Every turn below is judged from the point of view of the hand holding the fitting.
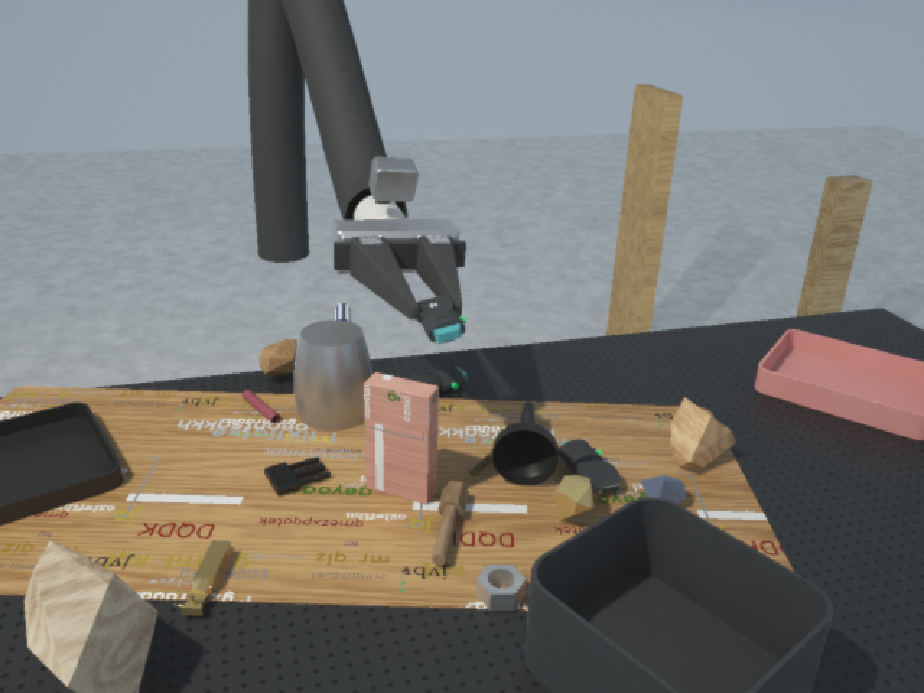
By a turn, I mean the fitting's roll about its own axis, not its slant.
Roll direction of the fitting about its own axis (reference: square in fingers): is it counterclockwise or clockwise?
clockwise
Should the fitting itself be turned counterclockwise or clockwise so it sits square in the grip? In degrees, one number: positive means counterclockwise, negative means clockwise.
13.9
